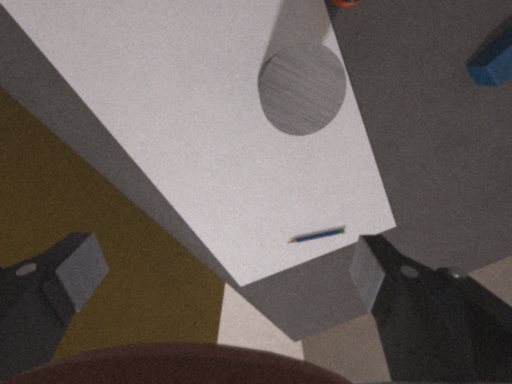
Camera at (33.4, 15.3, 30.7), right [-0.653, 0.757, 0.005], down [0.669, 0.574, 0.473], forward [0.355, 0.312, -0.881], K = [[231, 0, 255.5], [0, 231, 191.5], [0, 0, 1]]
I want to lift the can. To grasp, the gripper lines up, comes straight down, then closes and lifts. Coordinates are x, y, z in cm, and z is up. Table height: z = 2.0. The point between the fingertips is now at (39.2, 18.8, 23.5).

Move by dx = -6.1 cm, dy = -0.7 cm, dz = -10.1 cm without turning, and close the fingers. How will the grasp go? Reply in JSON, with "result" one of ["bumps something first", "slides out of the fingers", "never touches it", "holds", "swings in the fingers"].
{"result": "holds"}
